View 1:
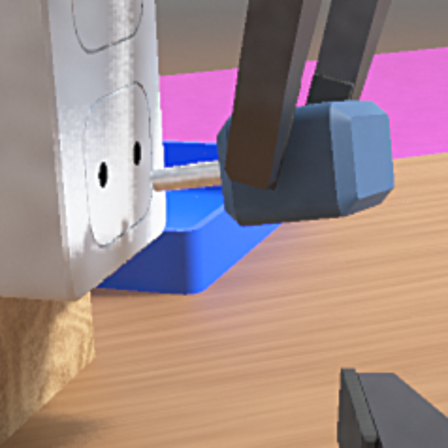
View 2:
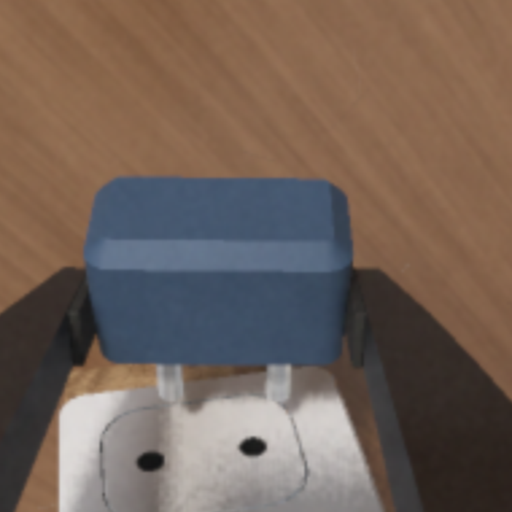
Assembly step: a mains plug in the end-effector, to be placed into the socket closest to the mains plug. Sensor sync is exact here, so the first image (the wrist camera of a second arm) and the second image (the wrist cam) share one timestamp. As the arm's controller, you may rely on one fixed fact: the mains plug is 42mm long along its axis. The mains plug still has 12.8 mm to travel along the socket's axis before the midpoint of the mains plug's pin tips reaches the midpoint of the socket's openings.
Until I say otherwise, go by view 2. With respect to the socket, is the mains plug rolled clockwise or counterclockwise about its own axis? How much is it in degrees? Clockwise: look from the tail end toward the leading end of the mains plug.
10.3 degrees clockwise
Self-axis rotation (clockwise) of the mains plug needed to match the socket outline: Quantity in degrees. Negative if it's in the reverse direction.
-10.3
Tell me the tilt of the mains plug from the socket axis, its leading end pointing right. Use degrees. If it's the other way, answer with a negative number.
-0.8
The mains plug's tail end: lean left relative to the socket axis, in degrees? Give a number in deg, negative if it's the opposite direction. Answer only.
-0.8
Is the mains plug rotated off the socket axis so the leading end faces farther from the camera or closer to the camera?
farther
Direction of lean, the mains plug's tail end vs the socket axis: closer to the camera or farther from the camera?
closer
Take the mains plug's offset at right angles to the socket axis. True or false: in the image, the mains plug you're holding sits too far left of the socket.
False
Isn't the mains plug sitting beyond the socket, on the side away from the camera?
Yes
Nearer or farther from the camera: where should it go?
nearer
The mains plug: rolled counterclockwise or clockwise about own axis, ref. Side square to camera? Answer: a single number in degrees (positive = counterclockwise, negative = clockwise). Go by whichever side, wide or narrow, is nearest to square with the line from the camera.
-2.8
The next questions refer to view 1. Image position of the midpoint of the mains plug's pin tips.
(171, 178)
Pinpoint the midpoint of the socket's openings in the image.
(120, 163)
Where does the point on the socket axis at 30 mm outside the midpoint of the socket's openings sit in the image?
(259, 169)
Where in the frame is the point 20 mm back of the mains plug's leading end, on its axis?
(265, 167)
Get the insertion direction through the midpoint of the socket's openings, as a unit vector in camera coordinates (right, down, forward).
[-0.95, -0.10, 0.30]
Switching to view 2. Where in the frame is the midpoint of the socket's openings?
(202, 454)
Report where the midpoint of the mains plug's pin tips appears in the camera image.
(224, 394)
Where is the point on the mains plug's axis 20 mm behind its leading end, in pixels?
(222, 314)
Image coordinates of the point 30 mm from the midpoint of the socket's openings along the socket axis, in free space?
(192, 324)
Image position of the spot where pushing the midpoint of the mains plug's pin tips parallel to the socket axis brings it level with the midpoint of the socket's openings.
(227, 445)
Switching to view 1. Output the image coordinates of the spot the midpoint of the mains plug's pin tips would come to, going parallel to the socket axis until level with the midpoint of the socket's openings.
(112, 175)
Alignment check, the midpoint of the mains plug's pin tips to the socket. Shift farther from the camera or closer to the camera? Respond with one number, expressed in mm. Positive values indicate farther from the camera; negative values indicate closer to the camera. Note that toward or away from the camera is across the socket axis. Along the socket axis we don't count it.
4.4
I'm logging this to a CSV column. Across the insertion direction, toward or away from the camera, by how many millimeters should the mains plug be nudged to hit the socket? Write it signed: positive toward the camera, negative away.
-4.4
